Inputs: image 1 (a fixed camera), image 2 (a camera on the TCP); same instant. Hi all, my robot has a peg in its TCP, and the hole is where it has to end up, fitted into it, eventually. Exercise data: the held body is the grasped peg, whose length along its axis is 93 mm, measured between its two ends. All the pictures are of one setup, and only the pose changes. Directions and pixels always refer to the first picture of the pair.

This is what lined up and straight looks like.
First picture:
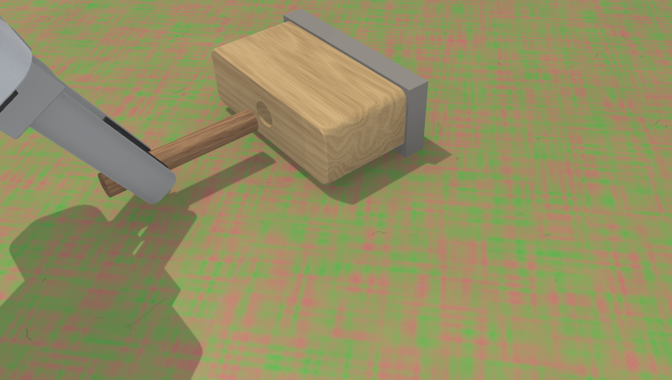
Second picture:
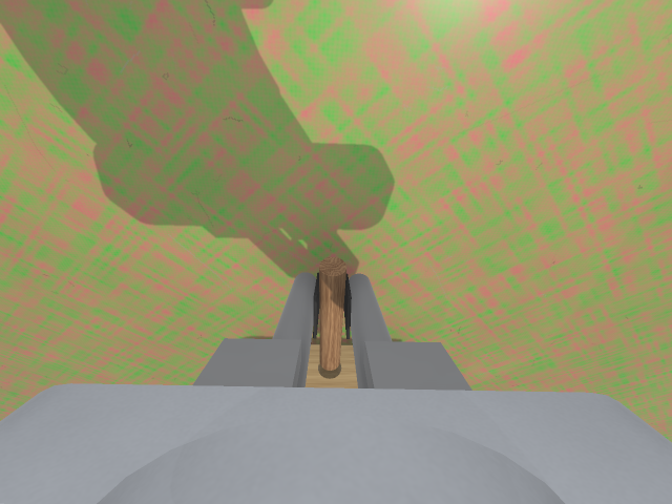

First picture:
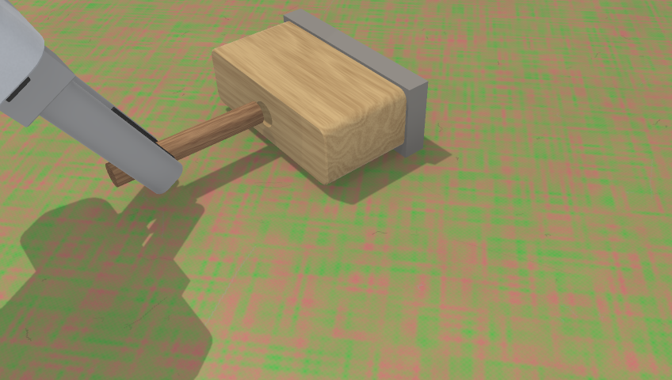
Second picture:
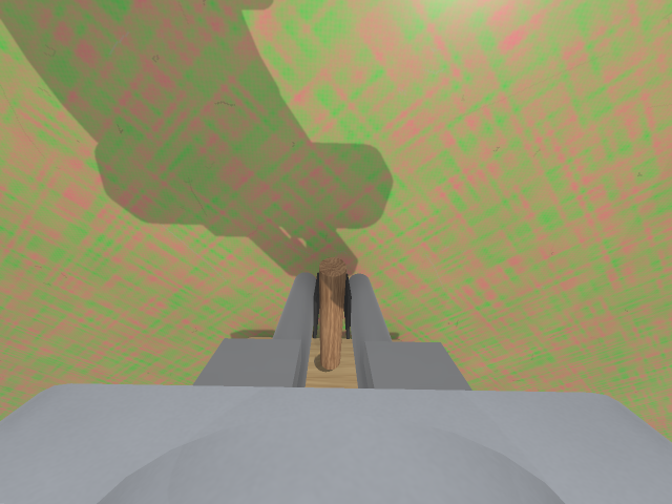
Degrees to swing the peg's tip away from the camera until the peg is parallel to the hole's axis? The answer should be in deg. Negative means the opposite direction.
0

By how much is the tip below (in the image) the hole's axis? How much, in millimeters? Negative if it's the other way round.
-2.8

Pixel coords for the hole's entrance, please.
[264, 114]

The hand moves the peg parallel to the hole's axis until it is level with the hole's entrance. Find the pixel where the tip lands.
[261, 110]

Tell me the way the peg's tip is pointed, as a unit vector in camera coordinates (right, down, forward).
[0.78, -0.42, 0.47]

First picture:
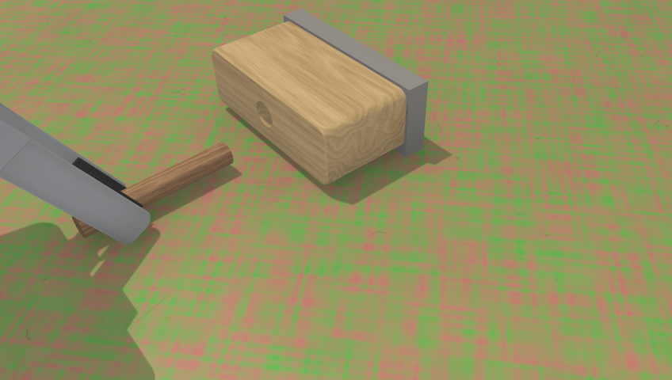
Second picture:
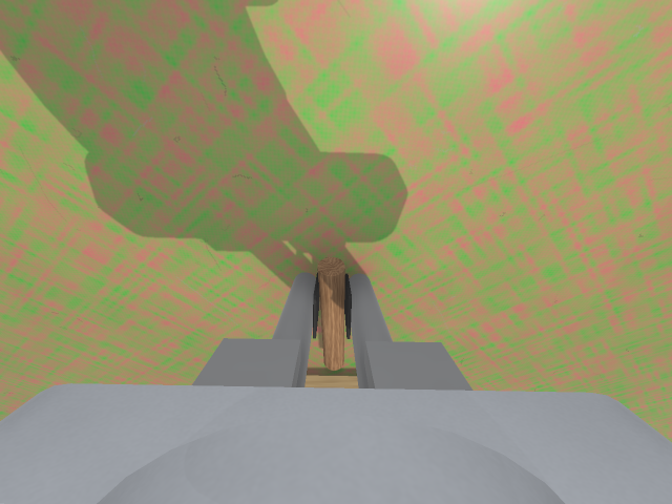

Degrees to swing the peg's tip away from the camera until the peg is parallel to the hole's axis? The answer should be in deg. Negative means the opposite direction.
-2

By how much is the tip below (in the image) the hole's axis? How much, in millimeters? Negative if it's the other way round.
11.6

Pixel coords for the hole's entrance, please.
[264, 114]

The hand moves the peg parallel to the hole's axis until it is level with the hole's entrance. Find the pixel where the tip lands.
[267, 133]

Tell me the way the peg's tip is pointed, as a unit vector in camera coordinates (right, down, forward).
[0.75, -0.44, 0.48]

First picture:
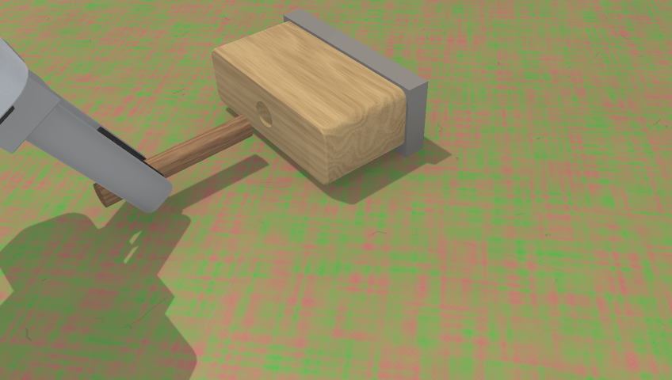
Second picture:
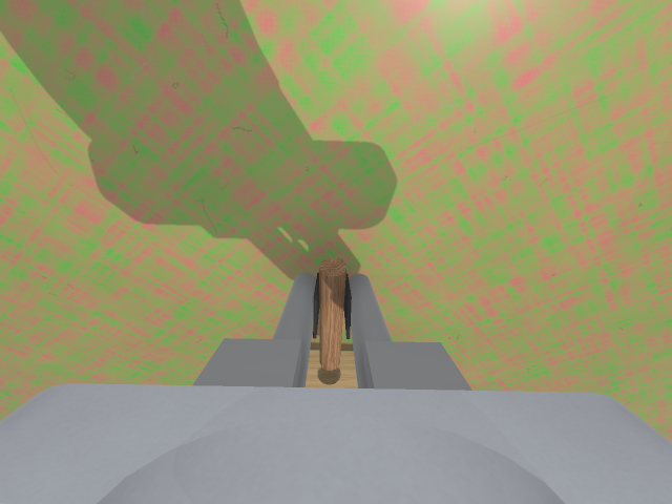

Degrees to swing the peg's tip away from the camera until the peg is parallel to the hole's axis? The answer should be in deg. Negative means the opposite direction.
-1

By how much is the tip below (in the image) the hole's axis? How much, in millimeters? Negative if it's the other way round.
1.9

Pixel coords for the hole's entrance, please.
[264, 114]

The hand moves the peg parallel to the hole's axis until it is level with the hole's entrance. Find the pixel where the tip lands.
[264, 117]

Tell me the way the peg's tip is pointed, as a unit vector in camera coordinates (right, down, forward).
[0.76, -0.44, 0.47]

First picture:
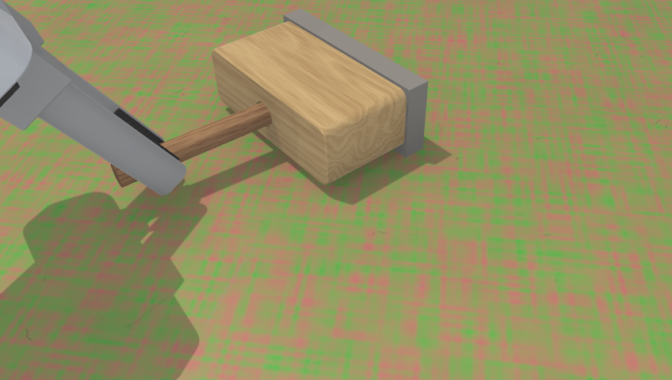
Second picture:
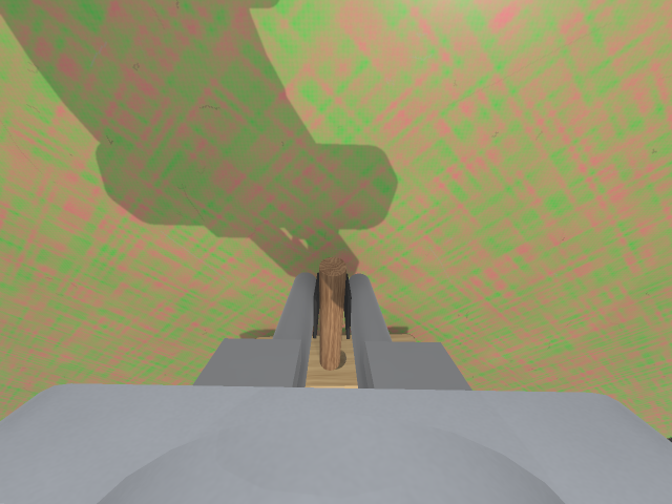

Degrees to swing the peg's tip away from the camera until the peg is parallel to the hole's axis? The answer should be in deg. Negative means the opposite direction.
4

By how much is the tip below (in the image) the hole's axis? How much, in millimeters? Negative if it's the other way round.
-0.1

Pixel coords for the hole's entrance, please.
[264, 114]

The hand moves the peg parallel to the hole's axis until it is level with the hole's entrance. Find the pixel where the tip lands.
[266, 113]

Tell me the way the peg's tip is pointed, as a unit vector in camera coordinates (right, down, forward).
[0.82, -0.41, 0.40]
